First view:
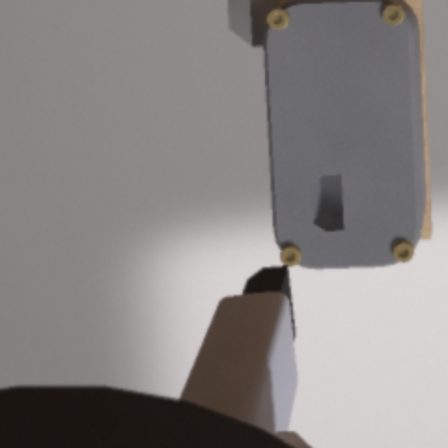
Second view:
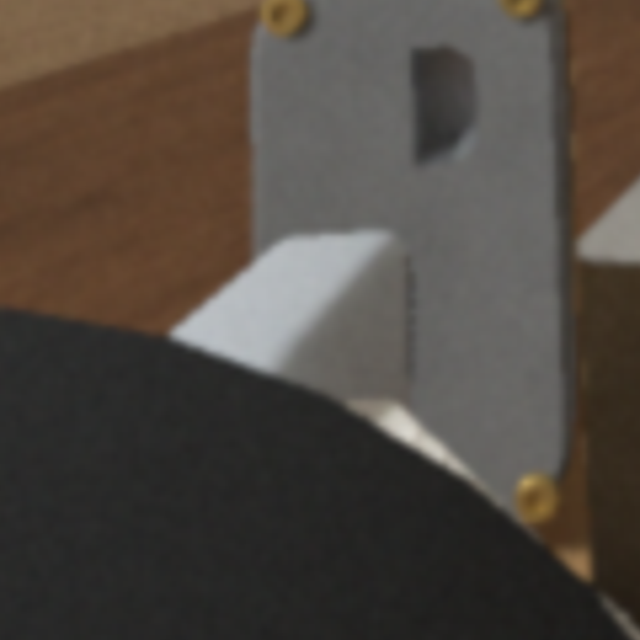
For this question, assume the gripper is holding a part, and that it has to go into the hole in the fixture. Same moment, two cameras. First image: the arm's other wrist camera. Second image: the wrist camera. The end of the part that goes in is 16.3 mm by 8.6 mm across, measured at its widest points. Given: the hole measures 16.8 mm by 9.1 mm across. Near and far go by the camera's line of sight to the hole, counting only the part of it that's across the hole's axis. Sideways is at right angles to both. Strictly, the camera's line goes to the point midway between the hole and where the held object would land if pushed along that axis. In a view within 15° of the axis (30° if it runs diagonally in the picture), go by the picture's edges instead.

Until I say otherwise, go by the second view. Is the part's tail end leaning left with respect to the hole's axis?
Yes
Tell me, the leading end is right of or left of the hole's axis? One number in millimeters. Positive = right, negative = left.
-0.8
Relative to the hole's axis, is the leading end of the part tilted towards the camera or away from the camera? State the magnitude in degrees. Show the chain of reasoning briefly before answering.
Leading end at (370, 320)
20 mm back along its center line: (318, 386)
If it were straight, that would be at (336, 426)
The difference has a component of 31.8 px towards the camera
At about 11.98 px/mm, that's 31.8 / 11.98 = 2.7 mm
Its tail end leans asin(2.7 / 20) = 8° that way, so its leading end points away from the camera
=> 8° away
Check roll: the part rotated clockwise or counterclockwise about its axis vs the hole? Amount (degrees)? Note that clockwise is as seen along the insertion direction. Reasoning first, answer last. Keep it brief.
Across its leading end, its midline runs from (327, 323) to (413, 316)
Matched to the hole, that would run from (327, 322) to (413, 317)
So it's rolled about 1° counterclockwise
=> 1° counterclockwise
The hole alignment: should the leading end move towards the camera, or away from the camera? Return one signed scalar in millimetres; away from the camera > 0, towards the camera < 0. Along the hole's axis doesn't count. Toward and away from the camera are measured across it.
-1.4
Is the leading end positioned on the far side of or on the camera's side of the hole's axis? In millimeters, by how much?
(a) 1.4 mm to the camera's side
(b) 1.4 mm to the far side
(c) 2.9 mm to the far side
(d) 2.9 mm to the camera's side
b
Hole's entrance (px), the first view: (327, 203)
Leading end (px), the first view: (271, 301)
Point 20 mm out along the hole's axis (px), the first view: (312, 228)
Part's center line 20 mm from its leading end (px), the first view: (250, 370)
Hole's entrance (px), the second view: (444, 105)
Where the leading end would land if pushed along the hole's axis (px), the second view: (436, 113)
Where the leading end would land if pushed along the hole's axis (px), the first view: (331, 199)
